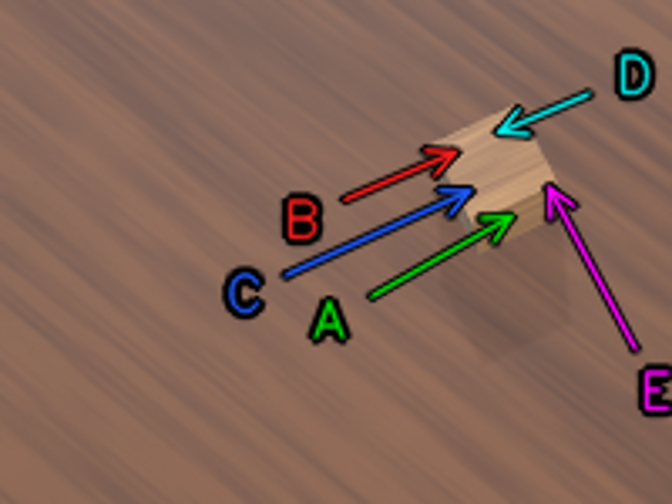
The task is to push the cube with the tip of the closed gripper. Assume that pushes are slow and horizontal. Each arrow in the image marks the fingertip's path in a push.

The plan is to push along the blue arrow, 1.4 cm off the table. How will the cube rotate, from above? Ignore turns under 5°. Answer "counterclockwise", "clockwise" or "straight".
straight
